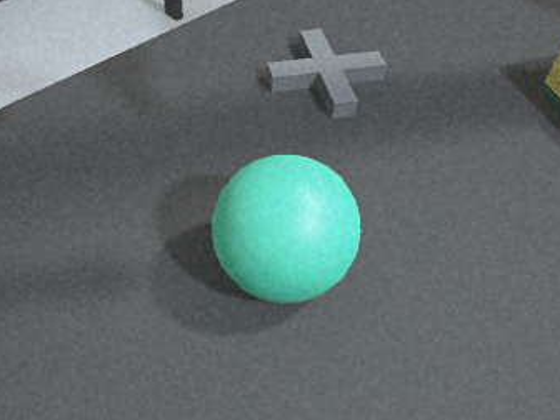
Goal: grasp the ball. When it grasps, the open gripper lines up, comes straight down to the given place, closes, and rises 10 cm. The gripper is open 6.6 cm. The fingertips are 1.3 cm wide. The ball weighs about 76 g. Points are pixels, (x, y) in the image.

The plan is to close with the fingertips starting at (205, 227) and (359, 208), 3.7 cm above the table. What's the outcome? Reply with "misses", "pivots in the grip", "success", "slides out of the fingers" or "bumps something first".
success
